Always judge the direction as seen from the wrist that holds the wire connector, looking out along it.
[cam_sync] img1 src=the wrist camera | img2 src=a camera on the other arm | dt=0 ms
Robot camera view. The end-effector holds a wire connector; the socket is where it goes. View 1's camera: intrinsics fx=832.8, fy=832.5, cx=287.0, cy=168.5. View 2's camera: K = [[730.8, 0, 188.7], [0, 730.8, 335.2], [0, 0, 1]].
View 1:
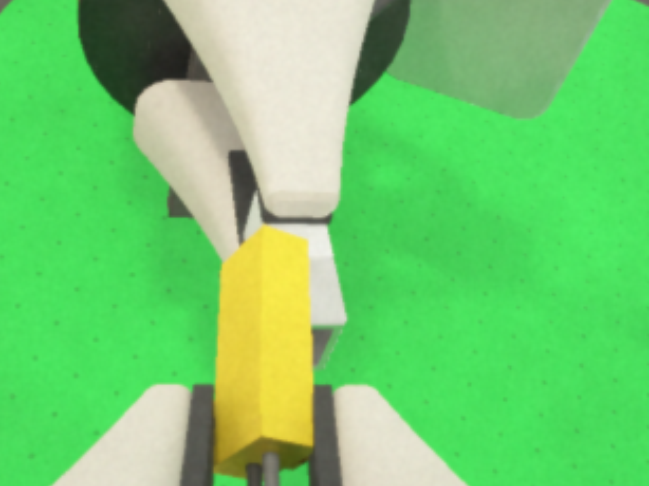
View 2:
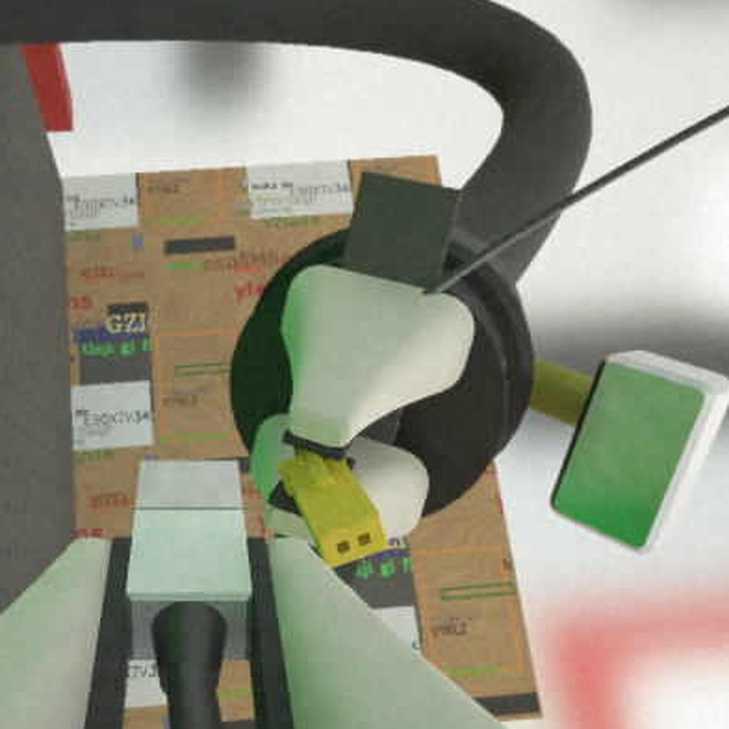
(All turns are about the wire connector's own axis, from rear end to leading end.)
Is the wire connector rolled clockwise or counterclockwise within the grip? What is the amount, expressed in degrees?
Clockwise, 29.5°
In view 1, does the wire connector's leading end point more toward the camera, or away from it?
Away
